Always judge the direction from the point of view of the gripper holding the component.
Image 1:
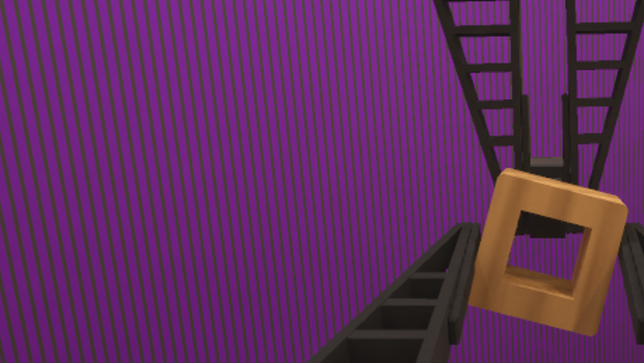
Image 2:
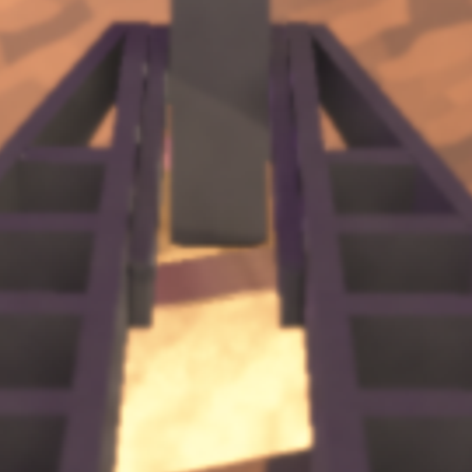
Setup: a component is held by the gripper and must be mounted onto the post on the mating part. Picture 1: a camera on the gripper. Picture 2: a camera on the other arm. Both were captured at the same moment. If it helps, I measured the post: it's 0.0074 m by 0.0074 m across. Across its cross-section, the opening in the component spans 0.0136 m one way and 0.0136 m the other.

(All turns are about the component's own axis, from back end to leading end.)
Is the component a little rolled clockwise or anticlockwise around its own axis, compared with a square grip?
clockwise
